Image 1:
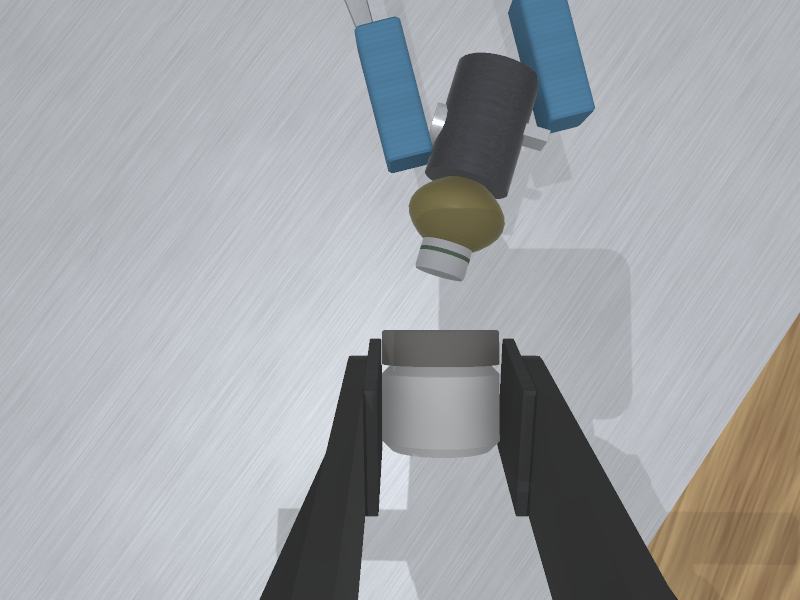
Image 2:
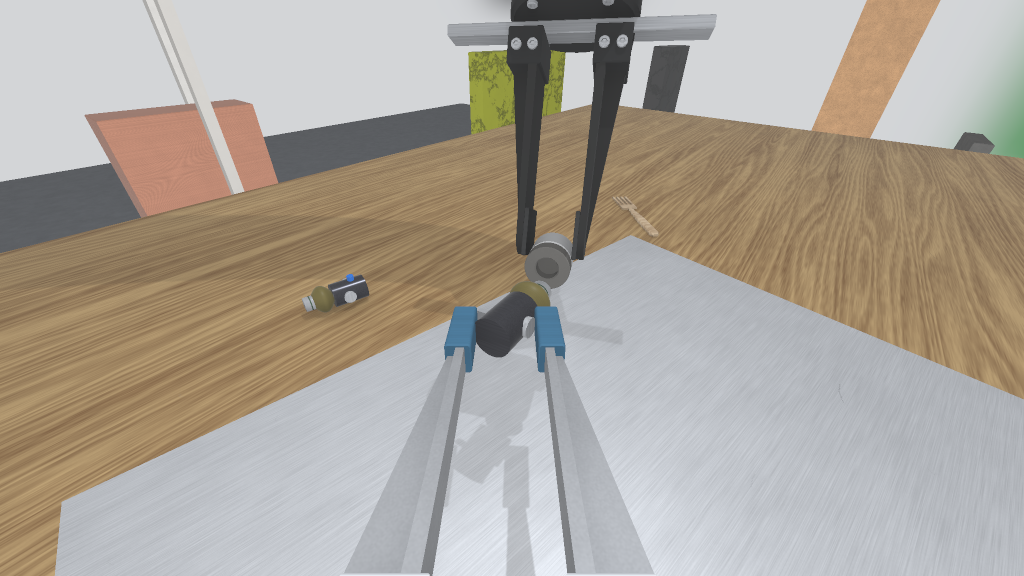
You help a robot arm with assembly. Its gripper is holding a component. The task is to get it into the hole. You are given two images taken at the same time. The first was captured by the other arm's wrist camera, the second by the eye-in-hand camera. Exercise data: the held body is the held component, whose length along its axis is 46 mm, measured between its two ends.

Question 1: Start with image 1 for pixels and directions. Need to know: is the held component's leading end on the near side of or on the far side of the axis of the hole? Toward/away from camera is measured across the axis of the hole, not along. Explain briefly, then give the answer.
Image 1: tip at (439, 274), hole at (440, 330)
Image 2: tip at (541, 290), hole at (546, 268)
Let g be the gap along the axis, d the offset away from image 1's camera, and s the offset to the right in image 1
s ≈ -0.2 mm
In image 1 it looks 12.0 mm out along the axis: 1.0 g = 12.0
In image 2 it looks 10.7 mm out along the axis: 0.45 g + 0.87 d + 0.23 s = 10.7
Solving: g = 12.0 mm, d = 6.1 mm
Answer: far side
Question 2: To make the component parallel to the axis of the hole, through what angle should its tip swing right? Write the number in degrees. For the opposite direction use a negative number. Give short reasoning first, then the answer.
Tip at (439, 274)
30 mm back along its center line: (478, 142)
If it were straight, that would be at (438, 135)
The difference has a component of 39.8 px right
At about 4.63 px/mm, that's 39.8 / 4.63 = 8.6 mm
Its rear end leans asin(8.6 / 30) = 17° that way, so its tip points left
Answer: 17
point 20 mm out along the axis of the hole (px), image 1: (440, 232)
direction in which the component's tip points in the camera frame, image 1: [-0.29, 0.96, -0.06]
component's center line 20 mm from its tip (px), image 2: (522, 309)
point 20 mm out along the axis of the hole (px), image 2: (539, 286)
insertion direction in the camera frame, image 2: [0.25, -0.46, 0.86]
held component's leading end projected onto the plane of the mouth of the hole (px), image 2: (546, 279)
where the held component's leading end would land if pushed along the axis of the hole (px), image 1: (439, 330)
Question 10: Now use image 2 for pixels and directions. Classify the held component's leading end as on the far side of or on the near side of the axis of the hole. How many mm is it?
far side, 6.0 mm
